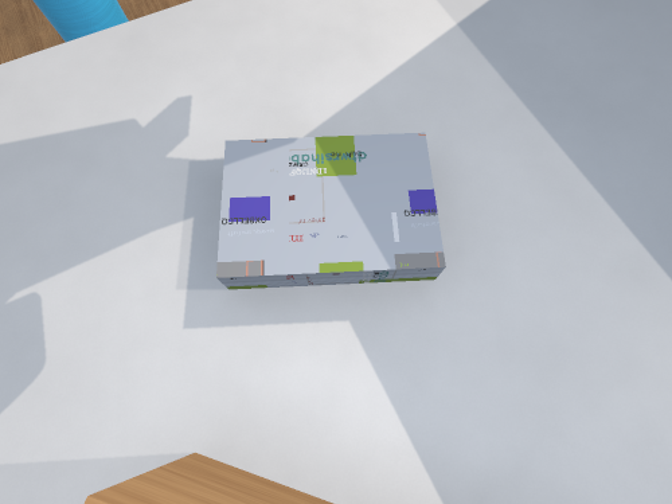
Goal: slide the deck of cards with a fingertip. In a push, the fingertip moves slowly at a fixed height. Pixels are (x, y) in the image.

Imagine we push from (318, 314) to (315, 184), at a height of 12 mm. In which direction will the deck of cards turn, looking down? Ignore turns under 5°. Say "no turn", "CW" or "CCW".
CW

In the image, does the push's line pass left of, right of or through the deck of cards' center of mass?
Left of it

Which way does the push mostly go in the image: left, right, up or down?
up
